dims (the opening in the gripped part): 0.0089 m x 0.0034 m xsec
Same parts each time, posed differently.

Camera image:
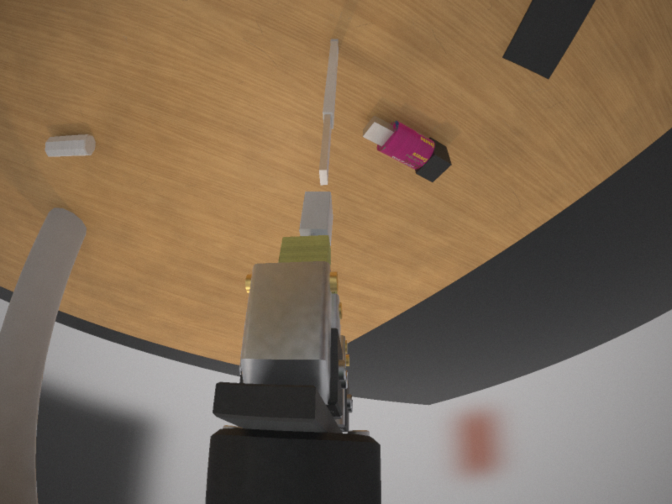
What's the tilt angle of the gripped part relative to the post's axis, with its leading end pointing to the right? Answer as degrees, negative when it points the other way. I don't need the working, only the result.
2
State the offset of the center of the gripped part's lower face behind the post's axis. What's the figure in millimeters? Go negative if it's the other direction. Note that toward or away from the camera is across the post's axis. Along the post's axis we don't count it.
-4.5
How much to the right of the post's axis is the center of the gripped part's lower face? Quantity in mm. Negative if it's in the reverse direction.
-0.7
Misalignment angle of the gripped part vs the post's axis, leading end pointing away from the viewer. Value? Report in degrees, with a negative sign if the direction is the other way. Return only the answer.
0
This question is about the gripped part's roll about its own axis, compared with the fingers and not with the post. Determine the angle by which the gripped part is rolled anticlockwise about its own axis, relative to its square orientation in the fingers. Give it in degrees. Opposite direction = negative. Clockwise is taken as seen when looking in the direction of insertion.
-2
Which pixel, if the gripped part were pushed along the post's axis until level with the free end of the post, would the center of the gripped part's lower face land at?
(322, 169)

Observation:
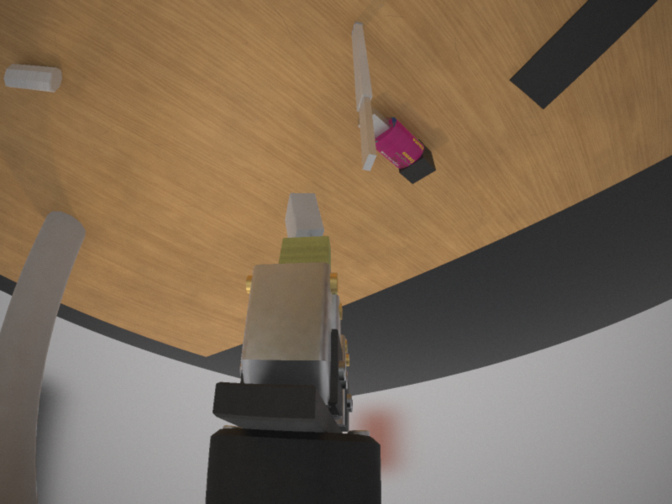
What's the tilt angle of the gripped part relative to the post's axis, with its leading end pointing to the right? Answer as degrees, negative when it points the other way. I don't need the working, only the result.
-13
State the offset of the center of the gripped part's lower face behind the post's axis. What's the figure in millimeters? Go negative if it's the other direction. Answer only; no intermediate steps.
7.5
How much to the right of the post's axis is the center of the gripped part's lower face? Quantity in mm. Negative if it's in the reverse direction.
-26.7
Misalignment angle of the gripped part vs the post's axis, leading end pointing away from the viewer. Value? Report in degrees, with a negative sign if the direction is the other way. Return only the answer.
3
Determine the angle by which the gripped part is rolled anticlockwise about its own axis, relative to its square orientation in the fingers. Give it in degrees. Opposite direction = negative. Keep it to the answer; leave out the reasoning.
-18
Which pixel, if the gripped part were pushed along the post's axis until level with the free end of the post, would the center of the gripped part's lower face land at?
(302, 175)

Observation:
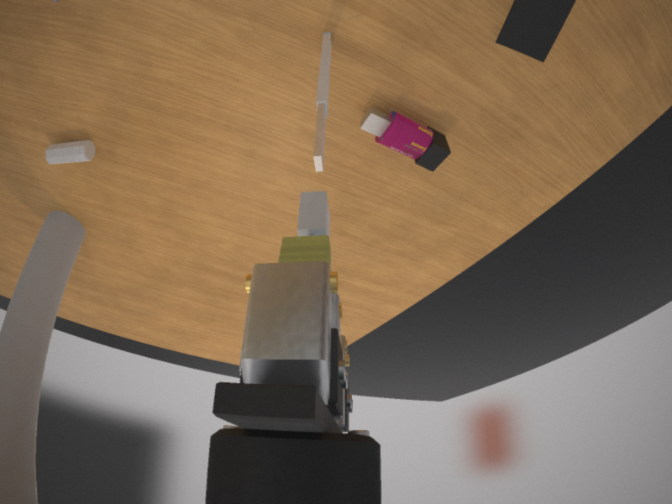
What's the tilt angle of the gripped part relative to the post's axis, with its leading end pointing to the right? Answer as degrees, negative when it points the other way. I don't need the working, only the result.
0
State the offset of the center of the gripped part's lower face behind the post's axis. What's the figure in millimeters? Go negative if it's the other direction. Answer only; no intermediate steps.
0.0
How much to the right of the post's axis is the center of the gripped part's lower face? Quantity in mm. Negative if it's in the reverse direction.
0.0
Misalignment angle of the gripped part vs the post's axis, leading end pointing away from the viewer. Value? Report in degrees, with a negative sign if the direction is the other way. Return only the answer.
0
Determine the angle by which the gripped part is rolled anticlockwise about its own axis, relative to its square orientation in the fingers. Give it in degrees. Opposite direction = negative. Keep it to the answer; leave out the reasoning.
0
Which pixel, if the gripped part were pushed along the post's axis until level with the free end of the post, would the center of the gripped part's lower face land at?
(318, 163)

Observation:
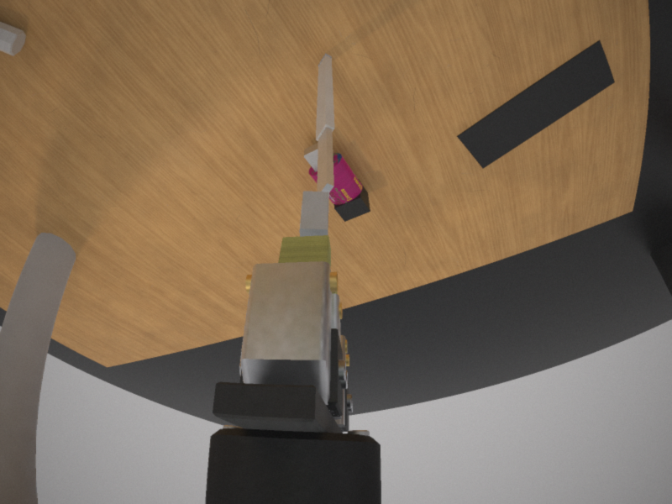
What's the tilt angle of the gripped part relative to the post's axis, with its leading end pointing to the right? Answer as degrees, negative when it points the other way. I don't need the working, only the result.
2
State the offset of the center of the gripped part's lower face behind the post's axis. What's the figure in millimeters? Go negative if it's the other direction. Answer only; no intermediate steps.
-1.9
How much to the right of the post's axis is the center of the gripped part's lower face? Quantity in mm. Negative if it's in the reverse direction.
-3.6
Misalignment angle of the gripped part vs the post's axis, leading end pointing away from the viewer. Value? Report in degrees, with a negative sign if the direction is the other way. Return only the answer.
-4
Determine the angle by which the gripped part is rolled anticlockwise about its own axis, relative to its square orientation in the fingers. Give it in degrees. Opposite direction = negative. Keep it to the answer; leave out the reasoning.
-8
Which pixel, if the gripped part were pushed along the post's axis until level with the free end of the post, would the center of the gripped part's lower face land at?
(316, 188)

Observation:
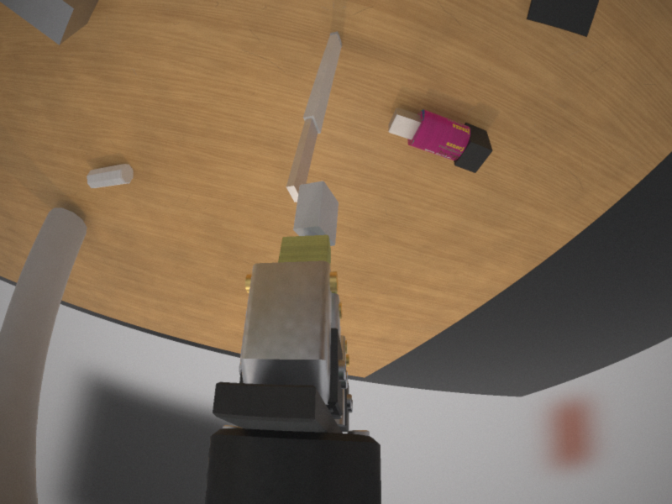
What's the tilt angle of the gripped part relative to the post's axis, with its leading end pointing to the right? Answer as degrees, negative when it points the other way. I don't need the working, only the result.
-4
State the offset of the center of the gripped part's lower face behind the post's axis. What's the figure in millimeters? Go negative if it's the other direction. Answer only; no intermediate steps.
-4.8
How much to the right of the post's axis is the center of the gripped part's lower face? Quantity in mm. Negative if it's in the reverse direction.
9.1
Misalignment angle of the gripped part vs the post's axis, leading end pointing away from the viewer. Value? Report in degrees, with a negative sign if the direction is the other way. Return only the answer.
-9
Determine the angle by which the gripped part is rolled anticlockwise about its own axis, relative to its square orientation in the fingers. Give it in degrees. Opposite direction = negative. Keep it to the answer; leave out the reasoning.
16
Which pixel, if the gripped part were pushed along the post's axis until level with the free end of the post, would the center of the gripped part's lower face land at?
(320, 190)

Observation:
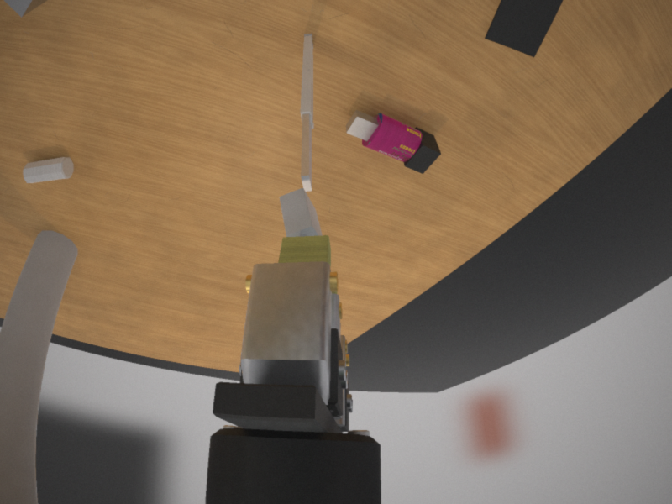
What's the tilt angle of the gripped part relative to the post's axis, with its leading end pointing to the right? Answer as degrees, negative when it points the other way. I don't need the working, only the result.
-10
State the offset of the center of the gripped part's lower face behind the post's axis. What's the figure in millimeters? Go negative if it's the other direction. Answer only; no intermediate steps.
0.9
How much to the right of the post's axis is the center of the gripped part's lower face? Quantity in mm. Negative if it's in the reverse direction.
-3.1
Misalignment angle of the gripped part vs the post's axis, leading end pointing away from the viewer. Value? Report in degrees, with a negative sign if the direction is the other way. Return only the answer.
-1
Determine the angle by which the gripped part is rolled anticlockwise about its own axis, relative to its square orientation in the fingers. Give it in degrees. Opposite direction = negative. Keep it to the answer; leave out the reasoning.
12
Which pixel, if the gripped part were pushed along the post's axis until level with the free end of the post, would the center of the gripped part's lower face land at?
(298, 185)
